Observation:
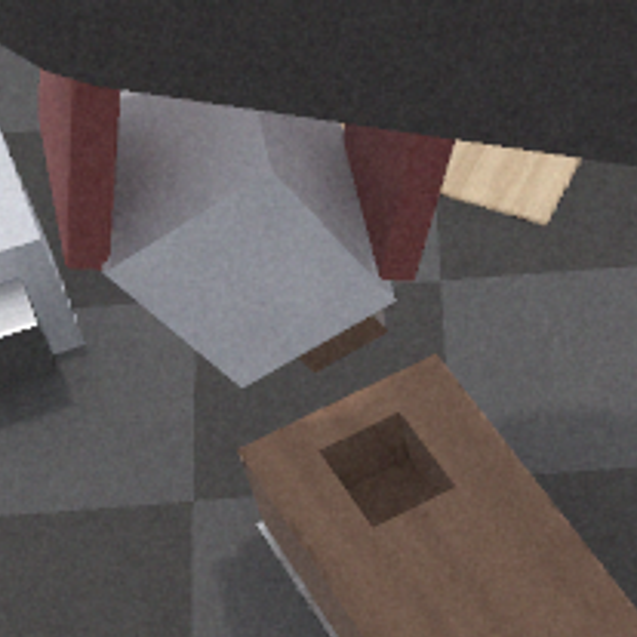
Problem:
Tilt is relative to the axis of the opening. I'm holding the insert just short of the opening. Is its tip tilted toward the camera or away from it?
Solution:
Away from the camera.
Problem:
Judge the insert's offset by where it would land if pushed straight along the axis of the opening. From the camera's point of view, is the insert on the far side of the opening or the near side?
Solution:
The far side
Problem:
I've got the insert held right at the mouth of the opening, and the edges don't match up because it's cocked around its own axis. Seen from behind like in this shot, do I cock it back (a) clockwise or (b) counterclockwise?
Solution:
b
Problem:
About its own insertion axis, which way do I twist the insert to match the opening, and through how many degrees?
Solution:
Counterclockwise, through 19 degrees.
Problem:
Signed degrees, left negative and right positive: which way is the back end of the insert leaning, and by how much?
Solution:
-23°
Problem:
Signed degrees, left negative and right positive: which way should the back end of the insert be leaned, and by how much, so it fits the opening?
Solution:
+23°
